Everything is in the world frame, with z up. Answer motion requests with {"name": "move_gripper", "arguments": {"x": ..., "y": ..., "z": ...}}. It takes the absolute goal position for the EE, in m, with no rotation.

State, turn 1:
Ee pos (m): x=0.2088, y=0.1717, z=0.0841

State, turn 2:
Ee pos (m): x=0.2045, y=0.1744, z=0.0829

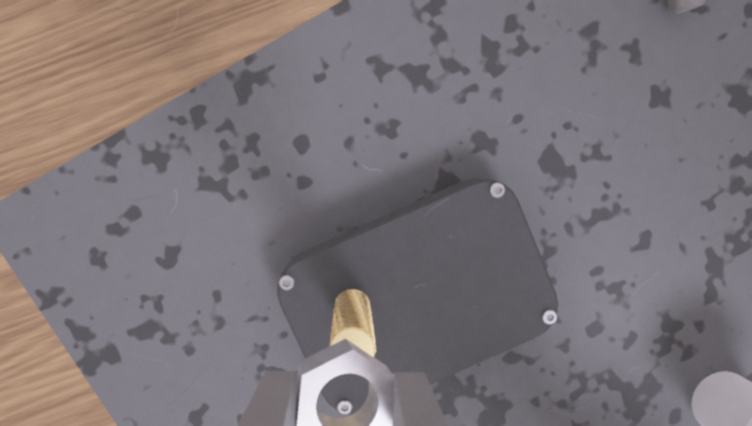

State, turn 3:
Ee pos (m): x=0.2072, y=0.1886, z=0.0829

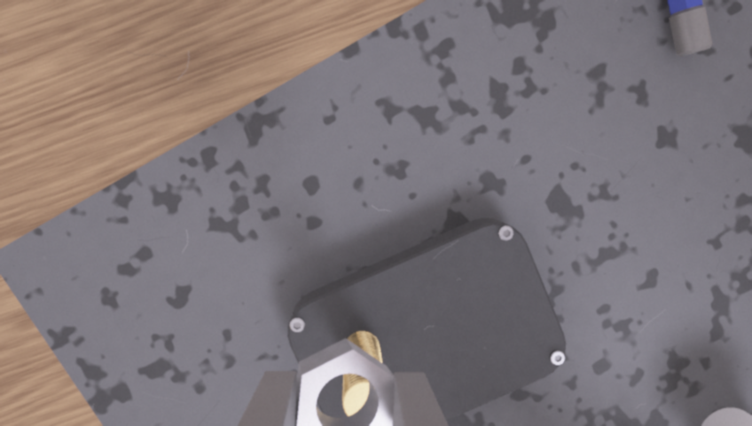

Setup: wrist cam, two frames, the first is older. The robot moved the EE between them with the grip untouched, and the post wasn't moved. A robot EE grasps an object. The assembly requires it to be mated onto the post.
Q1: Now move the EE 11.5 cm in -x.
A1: {"name": "move_gripper", "arguments": {"x": 0.0922, "y": 0.1886, "z": 0.0829}}
